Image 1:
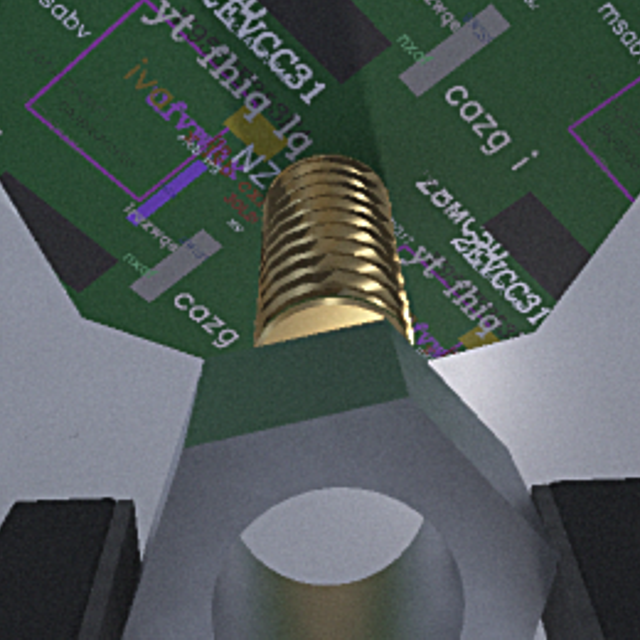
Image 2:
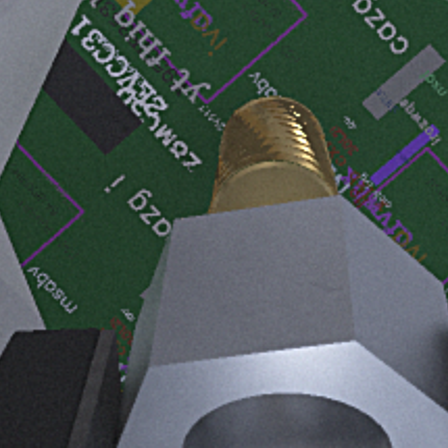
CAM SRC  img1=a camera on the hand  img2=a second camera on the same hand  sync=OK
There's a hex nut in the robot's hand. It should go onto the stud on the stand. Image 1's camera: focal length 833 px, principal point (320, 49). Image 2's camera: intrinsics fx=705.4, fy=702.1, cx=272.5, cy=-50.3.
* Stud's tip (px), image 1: (333, 363)
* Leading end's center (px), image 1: (329, 487)
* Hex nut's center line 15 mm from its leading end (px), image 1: (337, 592)
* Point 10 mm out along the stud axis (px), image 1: (336, 432)
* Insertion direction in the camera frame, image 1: [-0.02, -0.41, 0.91]
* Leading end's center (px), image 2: (285, 302)
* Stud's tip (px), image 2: (275, 227)
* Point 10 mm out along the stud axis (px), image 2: (276, 264)
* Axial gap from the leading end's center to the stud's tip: 17 mm
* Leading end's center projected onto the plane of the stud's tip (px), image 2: (282, 231)
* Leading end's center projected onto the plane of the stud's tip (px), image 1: (325, 359)
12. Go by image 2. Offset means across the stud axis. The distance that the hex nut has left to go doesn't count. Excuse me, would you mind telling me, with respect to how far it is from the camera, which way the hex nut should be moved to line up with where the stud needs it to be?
Nearer the camera
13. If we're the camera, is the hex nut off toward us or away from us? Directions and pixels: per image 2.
away from us
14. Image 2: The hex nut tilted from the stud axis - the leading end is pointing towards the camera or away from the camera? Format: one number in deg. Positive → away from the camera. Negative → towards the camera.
-21
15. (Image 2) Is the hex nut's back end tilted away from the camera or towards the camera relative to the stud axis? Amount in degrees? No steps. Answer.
Away, 21°
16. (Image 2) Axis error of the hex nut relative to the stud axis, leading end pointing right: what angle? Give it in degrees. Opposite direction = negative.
2
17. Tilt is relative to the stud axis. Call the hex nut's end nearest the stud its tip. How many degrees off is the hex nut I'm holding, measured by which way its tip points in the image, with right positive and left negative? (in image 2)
2°
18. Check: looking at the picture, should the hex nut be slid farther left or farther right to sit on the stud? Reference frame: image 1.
Farther right
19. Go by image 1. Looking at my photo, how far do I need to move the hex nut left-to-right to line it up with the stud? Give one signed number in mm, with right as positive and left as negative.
+1 mm
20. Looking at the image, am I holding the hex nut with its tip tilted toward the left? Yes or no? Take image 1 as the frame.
Yes
